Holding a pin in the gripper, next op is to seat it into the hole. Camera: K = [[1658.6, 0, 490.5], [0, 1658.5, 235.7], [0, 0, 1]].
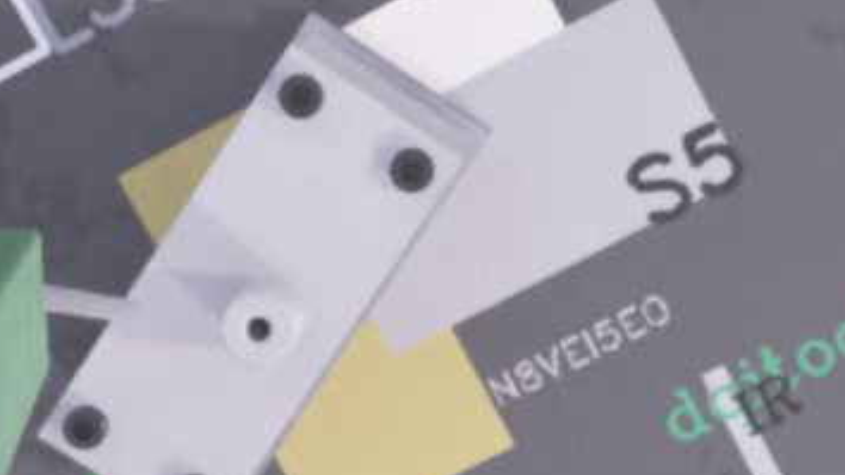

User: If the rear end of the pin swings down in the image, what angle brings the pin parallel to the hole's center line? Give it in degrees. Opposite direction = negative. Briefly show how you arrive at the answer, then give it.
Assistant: Leading end at (141, 313)
20 mm back along its center line: (77, 302)
If it were straight, that would be at (100, 351)
The difference has a component of 47.2 px up in the image
At about 9.11 px/mm, that's 47.2 / 9.11 = 5.2 mm
Its rear end leans asin(5.2 / 20) = 15° that way, so its leading end points down in the image
So: +15

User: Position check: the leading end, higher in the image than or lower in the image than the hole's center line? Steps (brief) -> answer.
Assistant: Leading end at (141, 313), hole at (257, 330)
Gap along the axis ≈ 40.4 mm
Pushed straight in, it lands at (202, 254)
Its miss has a component of 75.4 px up in the image
Scale that way ≈ 6.82 px/mm
Offset = 75.4 / 6.82 = 11.1 mm
So: higher

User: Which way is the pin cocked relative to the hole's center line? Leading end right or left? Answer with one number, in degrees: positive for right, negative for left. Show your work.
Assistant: Leading end at (141, 313)
20 mm back along its center line: (77, 302)
If it were straight, that would be at (100, 351)
The difference has a component of 23.2 px left
At about 9.29 px/mm, that's 23.2 / 9.29 = 2.5 mm
Its rear end leans asin(2.5 / 20) = 7° that way, so its leading end points right
So: +7
